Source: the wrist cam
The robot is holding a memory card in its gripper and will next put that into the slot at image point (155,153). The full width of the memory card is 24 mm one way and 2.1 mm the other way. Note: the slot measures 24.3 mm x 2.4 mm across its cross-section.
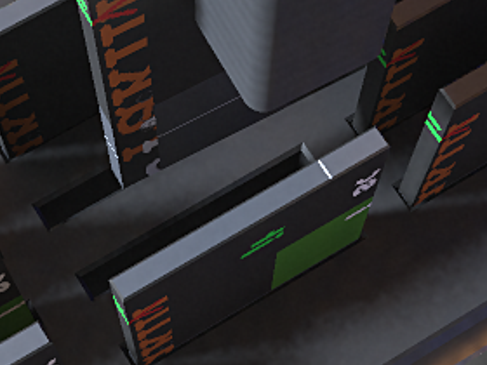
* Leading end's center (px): [240, 118]
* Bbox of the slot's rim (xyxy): [37, 82, 269, 226]
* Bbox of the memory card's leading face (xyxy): [112, 50, 364, 189]
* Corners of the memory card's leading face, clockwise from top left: [112, 169], [352, 50], [364, 69], [123, 189]
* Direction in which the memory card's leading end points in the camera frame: [-0.01, 0.25, 0.97]
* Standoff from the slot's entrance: 9 mm
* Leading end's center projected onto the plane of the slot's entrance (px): [237, 163]
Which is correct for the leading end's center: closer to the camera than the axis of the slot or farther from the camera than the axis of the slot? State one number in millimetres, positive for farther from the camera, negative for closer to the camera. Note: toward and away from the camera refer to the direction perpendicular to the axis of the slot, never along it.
-1
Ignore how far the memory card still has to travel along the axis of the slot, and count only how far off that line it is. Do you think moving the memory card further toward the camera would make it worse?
Yes
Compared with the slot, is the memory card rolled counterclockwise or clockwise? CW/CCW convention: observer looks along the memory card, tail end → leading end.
Clockwise
